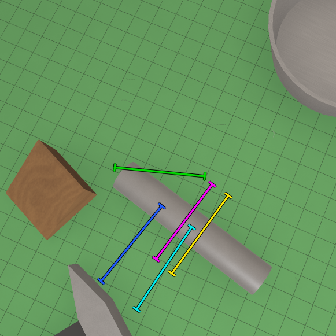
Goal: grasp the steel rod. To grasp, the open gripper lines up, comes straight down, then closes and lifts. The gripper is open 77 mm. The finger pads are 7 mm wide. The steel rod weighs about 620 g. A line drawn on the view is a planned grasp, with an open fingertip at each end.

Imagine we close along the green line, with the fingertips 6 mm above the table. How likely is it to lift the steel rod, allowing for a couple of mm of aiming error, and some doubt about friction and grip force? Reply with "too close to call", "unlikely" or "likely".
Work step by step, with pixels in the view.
Open fingertips: (114, 167) and (204, 176)
Way in: clear.
The fingers overlap it by 20 mm from their tips.
They meet a corner or a slope.
That's too steep for friction to hold.
Answer: unlikely
